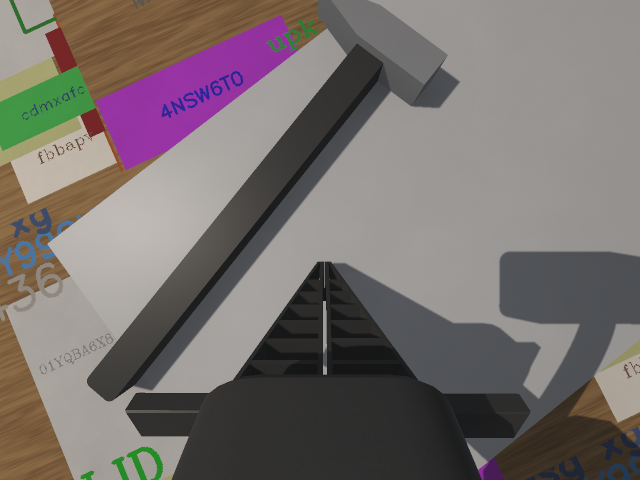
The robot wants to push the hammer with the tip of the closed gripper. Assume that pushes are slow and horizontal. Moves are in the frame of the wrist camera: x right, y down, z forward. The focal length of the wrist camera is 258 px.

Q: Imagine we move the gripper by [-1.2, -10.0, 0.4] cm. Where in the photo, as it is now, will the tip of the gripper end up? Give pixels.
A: [303, 104]

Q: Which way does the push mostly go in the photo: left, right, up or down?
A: up

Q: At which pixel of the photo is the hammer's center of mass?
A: [360, 77]

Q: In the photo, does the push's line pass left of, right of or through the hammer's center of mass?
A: Left of it

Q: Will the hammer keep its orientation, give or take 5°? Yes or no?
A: No
